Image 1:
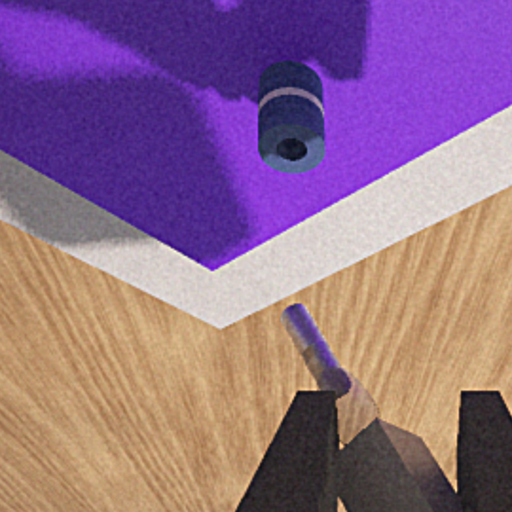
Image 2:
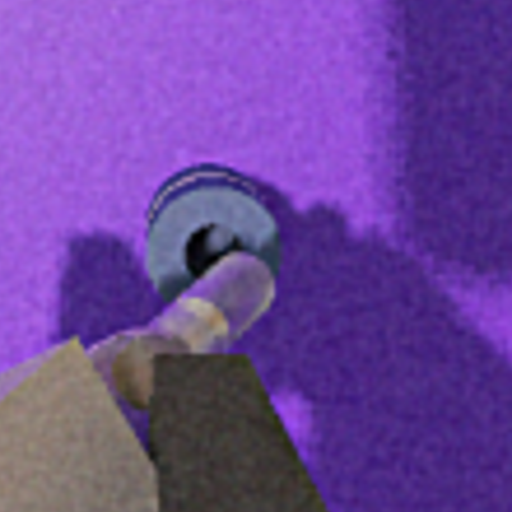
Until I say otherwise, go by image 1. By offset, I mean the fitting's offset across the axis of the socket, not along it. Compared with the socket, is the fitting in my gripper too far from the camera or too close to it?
It's too far from the camera.

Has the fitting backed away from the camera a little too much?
Yes

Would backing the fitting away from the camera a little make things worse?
Yes

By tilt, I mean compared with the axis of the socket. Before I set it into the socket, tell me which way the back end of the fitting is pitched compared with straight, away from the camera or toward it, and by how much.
Toward the camera by 13.3°

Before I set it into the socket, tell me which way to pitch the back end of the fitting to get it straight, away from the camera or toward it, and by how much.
Away from the camera by 13.3°

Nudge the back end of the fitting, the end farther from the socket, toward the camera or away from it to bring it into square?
Away from it

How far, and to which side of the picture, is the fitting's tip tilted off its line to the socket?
21.7° to the left

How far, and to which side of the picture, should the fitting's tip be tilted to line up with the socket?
21.7° to the right
